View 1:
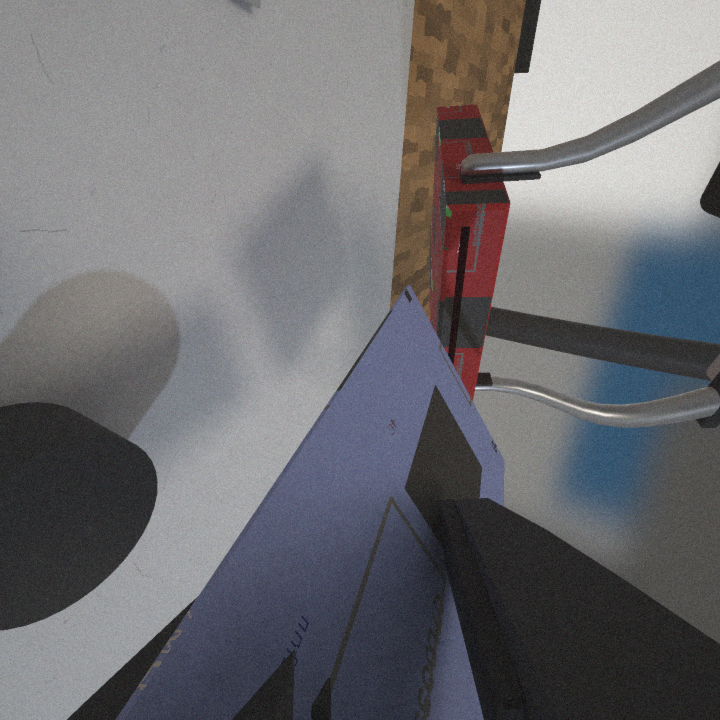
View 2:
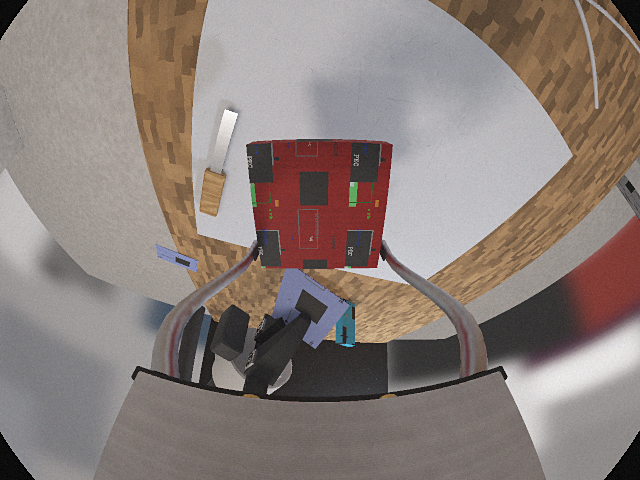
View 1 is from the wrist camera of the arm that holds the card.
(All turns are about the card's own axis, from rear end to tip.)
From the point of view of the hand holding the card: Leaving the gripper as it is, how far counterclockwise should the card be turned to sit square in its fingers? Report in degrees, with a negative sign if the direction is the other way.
-25.9
